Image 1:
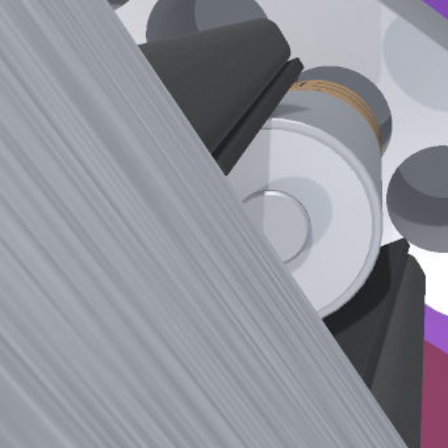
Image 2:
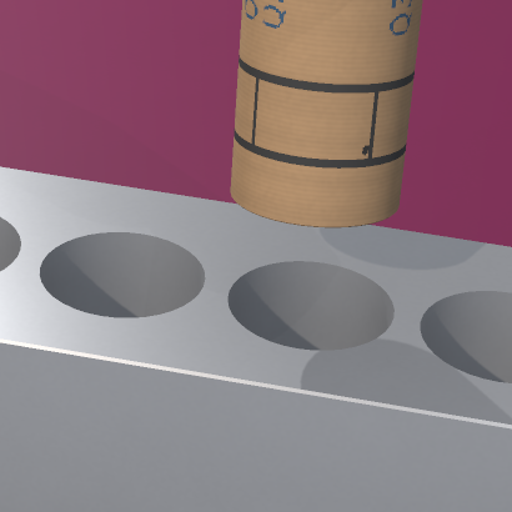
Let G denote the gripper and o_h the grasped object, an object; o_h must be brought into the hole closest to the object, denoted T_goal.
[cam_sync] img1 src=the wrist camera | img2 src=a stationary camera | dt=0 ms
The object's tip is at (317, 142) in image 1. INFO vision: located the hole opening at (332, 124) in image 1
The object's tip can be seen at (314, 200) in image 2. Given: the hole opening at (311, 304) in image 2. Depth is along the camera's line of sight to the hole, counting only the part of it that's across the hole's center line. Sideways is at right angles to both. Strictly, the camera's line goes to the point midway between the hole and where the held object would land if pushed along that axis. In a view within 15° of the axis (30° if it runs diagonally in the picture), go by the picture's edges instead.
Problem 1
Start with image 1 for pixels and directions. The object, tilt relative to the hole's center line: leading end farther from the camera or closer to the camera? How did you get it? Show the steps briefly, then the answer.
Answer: If it were straight, the object would be seen about 17° from end-on
It's seen about 8° from end-on
Its rear end leans 17 - 8 = 9° closer to the camera, so its leading end points farther from the camera
So: Farther
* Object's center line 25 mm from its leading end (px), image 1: (306, 162)
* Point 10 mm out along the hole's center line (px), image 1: (325, 138)
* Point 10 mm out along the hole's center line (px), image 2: (318, 236)
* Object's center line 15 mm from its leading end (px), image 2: (325, 80)
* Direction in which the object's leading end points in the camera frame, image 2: [-0.07, 0.88, 0.48]
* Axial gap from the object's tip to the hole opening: 15.0 mm
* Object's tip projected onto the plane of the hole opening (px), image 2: (303, 302)
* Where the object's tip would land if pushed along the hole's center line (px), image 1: (327, 121)
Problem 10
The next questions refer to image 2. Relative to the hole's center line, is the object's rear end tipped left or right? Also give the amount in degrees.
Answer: 1 deg left
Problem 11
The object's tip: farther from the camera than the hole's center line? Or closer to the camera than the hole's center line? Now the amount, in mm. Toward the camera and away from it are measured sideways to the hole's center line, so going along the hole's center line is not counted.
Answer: 0.1 mm farther
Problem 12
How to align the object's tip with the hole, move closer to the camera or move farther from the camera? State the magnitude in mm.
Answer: 0.1 mm closer
